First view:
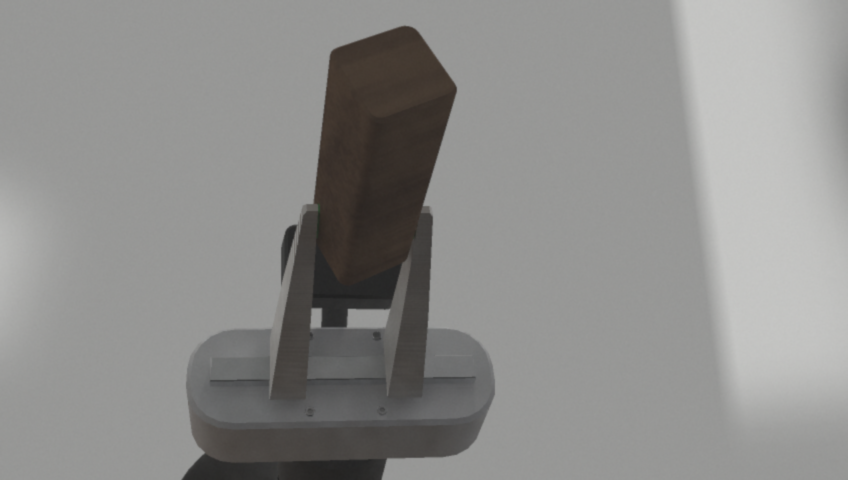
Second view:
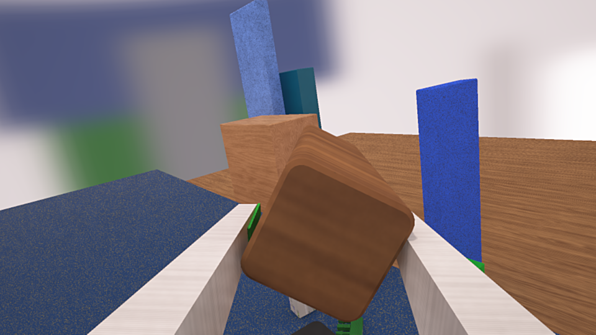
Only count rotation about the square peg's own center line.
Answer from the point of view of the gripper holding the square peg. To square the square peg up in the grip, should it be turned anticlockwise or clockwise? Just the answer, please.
anticlockwise
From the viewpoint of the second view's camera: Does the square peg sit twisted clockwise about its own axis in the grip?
yes
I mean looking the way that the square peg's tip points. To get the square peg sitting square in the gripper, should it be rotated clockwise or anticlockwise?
anticlockwise
